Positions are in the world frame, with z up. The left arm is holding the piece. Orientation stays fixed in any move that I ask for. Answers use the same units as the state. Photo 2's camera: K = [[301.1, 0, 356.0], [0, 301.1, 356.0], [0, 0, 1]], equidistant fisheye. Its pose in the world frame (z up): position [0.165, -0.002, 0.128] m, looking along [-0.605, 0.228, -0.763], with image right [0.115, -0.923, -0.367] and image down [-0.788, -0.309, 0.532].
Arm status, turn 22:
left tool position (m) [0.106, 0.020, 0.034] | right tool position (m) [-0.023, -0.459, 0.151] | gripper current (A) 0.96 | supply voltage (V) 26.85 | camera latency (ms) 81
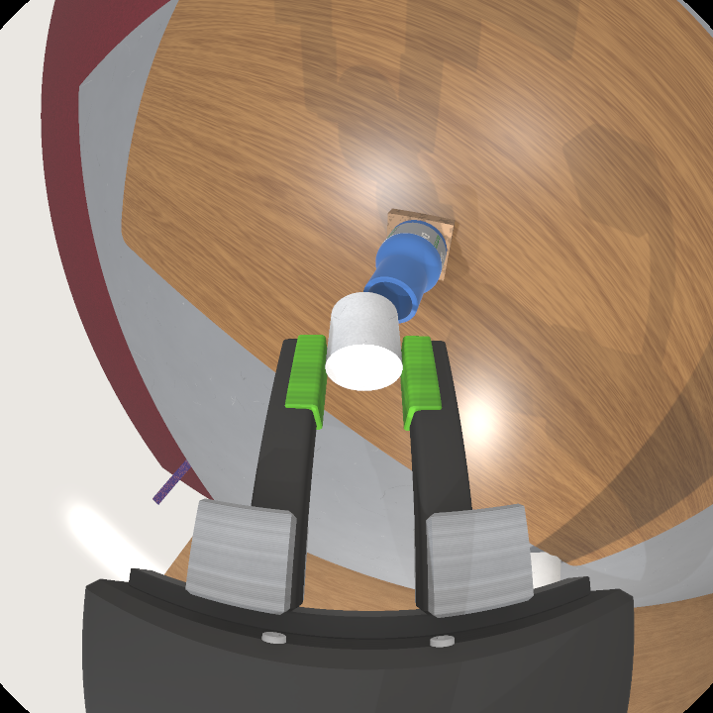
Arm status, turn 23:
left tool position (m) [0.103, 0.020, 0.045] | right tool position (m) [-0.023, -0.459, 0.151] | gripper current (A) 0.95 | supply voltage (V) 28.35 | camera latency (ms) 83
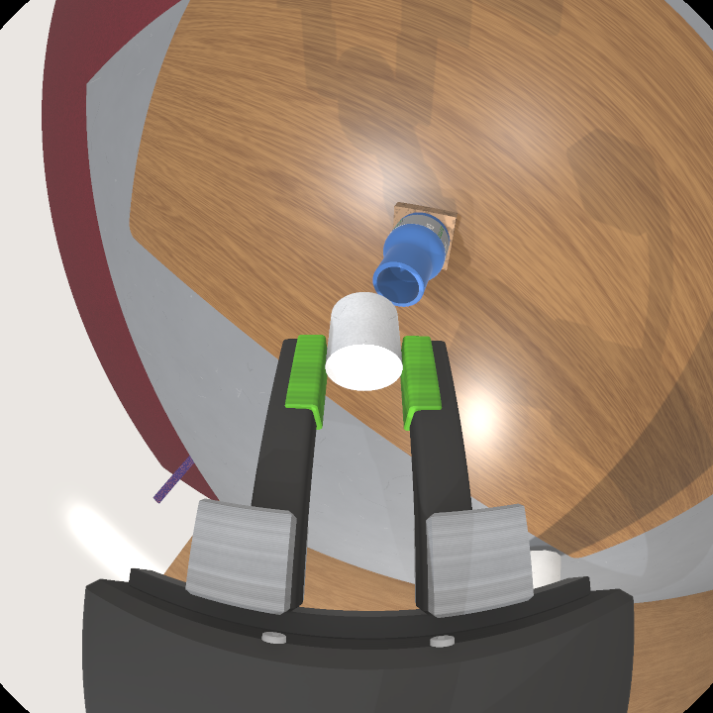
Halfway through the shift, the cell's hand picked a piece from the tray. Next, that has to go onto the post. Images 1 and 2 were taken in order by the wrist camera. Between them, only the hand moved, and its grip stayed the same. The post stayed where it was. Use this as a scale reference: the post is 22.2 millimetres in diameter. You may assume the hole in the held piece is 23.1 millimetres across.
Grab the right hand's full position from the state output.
[-0.023, -0.459, 0.151]
